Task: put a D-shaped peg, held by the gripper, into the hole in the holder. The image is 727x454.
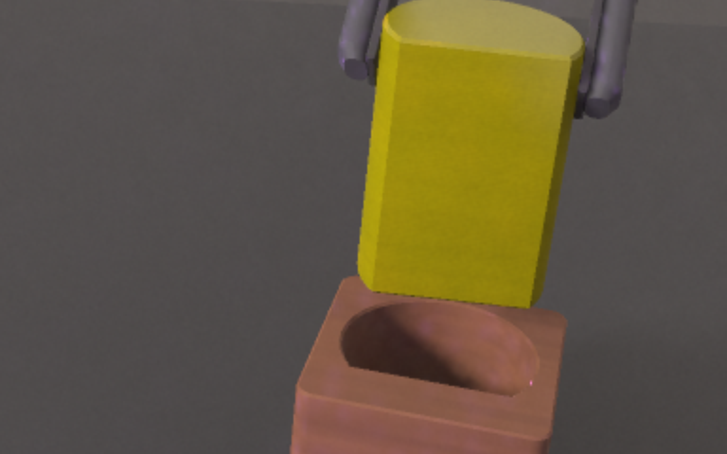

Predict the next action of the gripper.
Turn the D-shaped peg 8° clockwise, as seen from its top. Then guide it straight in.
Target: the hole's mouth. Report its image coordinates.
(439, 349)
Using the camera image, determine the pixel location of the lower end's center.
(449, 275)
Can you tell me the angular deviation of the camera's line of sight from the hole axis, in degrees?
58
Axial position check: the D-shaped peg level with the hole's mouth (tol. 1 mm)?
No
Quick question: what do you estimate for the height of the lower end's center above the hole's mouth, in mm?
13.0
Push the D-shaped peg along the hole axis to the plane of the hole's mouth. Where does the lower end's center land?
(439, 349)
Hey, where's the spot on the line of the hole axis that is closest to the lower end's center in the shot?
(449, 275)
